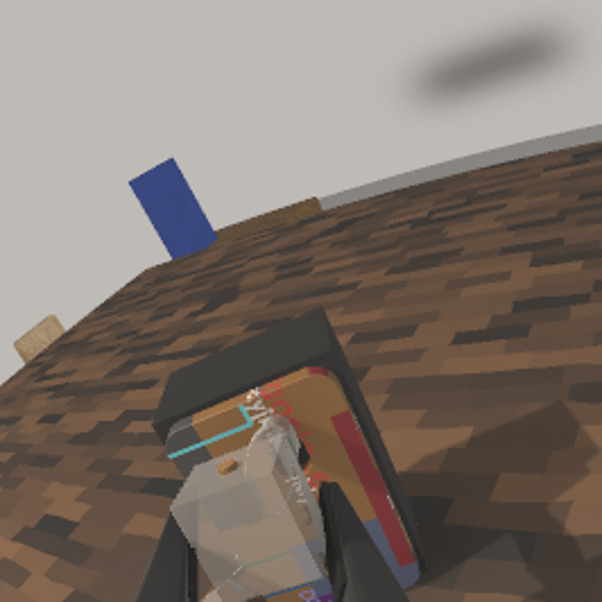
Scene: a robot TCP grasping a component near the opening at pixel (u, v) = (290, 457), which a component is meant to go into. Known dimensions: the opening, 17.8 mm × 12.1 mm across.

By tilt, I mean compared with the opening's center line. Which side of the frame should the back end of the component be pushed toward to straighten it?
Right
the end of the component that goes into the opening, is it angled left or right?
right
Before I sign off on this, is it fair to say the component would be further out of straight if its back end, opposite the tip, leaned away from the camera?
No
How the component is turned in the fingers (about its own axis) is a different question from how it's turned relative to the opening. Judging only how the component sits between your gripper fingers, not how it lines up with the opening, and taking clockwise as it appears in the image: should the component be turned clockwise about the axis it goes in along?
Yes
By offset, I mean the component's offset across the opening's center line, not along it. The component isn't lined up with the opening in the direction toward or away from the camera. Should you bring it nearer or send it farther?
Farther
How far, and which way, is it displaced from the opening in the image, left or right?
3 mm left
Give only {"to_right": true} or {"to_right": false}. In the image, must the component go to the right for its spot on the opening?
{"to_right": true}
